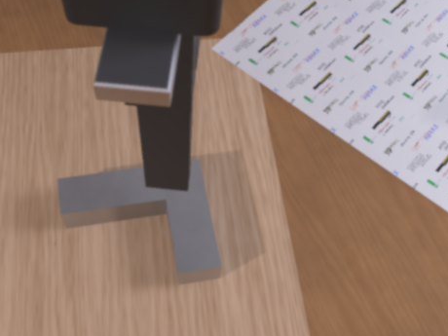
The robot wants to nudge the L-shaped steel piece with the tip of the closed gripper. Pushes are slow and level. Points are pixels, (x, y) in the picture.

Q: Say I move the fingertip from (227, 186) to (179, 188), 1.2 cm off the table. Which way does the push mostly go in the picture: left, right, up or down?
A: left

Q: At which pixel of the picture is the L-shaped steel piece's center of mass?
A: (153, 209)

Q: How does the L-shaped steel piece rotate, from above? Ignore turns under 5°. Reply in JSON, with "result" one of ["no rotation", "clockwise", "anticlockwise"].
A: {"result": "anticlockwise"}
